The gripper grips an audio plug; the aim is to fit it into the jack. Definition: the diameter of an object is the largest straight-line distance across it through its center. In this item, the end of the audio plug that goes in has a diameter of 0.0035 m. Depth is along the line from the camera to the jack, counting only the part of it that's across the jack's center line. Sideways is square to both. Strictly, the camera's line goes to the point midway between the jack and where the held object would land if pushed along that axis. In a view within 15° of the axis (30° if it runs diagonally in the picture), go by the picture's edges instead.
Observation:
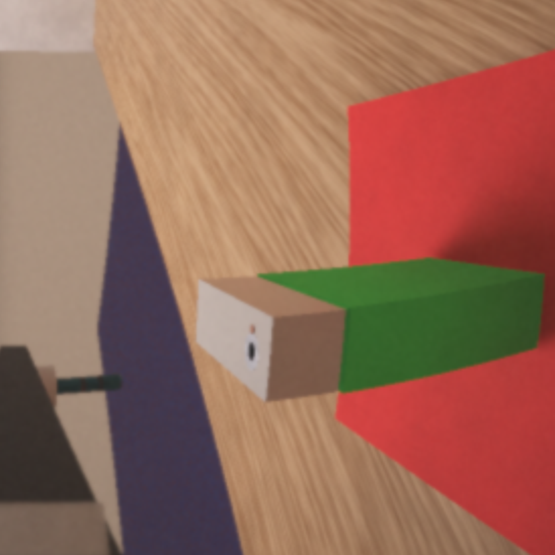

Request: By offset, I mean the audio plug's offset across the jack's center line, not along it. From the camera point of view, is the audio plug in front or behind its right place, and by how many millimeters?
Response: Behind, 4 mm

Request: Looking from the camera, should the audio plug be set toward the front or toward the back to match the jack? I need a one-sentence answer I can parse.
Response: It should be set toward the front.
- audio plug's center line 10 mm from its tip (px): [73, 385]
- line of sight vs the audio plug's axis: 76°
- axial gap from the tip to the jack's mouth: 27 mm
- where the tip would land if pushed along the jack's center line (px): [245, 373]
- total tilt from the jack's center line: 5°
